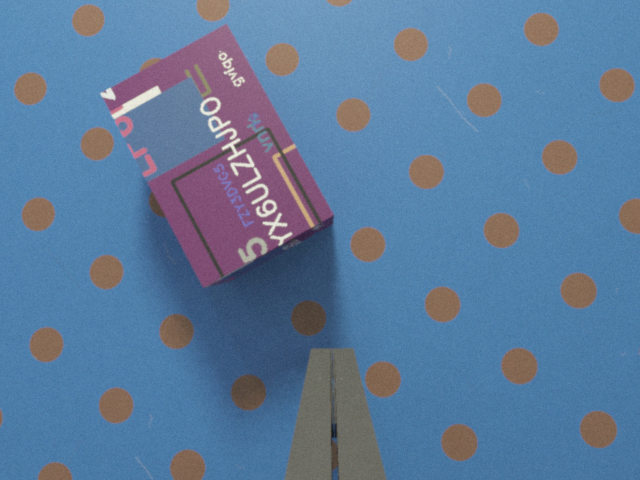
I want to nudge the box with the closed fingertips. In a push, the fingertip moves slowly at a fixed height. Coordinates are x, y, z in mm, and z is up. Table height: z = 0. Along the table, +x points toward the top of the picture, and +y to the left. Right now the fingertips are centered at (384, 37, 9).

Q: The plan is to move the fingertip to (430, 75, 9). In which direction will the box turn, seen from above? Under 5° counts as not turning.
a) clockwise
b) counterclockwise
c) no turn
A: a

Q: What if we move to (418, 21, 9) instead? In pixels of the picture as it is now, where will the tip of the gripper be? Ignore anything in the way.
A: (379, 252)

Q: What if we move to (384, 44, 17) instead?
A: (312, 360)

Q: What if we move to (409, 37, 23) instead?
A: (332, 281)

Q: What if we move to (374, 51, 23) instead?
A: (287, 397)
